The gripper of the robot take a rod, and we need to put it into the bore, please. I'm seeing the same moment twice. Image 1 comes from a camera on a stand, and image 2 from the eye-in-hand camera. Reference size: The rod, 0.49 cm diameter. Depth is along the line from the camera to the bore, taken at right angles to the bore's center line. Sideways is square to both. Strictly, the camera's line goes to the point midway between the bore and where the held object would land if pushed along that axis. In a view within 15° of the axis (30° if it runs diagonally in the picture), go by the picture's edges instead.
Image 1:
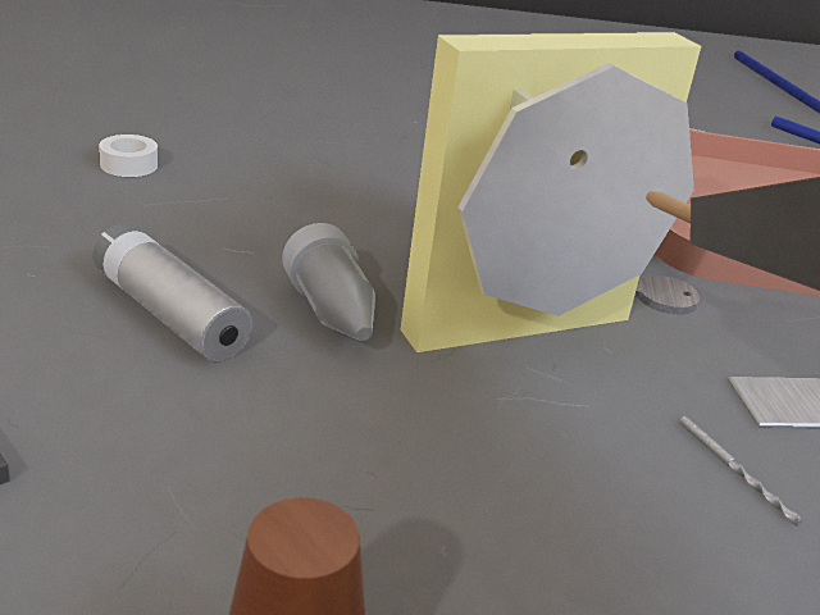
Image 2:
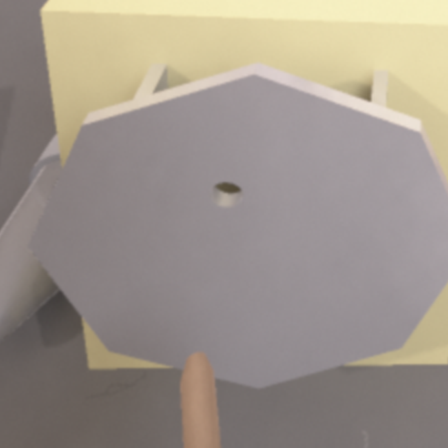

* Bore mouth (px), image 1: (578, 159)
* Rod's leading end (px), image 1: (648, 195)
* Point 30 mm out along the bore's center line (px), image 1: (631, 200)
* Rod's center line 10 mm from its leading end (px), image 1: (677, 208)
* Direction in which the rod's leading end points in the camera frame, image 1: [-0.70, -0.44, 0.56]
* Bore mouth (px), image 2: (226, 194)
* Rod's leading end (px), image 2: (195, 359)
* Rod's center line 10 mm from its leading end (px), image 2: (200, 427)
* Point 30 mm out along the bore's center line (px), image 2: (176, 354)
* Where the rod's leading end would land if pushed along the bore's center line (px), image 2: (245, 185)
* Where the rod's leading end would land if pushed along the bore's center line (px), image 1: (590, 151)
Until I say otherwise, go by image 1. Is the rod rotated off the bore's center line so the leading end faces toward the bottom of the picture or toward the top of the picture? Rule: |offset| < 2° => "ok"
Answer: Down
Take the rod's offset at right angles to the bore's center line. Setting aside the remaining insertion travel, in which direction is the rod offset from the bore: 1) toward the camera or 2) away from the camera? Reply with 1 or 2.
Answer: 2
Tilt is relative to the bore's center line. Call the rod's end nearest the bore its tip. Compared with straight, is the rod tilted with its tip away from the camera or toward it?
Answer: It's tilted with its tip toward the camera.
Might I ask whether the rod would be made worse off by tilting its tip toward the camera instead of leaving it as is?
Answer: Yes
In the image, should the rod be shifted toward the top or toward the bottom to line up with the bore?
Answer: Toward the bottom
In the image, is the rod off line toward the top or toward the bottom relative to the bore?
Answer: Toward the top
